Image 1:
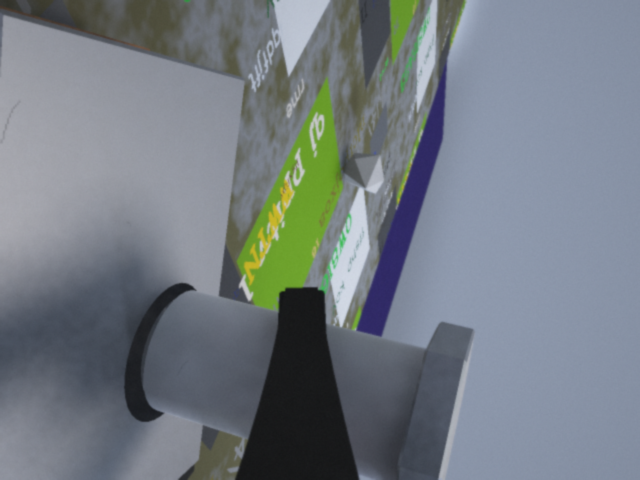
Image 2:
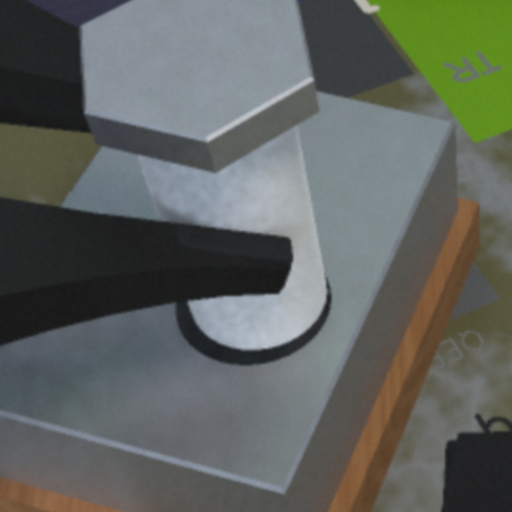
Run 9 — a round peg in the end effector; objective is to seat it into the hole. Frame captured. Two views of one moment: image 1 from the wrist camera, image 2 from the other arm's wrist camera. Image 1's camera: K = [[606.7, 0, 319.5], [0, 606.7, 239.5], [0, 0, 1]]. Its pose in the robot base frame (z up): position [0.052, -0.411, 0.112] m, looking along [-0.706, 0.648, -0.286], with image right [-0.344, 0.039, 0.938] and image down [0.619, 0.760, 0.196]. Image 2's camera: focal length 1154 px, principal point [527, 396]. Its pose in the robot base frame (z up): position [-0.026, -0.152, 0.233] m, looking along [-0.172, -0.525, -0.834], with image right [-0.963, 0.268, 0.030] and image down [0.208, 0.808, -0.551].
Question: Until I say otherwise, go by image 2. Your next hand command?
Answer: It's lined up and straight, so slide it straight in.
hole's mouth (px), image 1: [168, 351]
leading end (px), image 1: [171, 347]
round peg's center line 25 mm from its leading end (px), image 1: [274, 376]
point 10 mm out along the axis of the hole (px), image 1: [207, 362]
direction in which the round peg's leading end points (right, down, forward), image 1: [-0.94, -0.20, 0.29]
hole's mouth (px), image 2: [254, 302]
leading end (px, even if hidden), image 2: [260, 301]
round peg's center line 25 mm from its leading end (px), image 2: [238, 216]
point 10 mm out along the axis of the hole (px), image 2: [245, 270]
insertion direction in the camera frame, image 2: [-0.03, 0.55, 0.83]
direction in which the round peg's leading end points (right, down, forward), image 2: [-0.03, 0.55, 0.83]
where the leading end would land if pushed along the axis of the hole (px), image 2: [260, 301]
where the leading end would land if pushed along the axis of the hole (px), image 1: [171, 347]
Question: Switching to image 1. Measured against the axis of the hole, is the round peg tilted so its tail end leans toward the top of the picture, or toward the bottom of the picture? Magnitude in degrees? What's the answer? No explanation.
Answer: 0 deg
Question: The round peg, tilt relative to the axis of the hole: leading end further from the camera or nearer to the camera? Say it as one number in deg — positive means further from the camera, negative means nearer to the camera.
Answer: 0
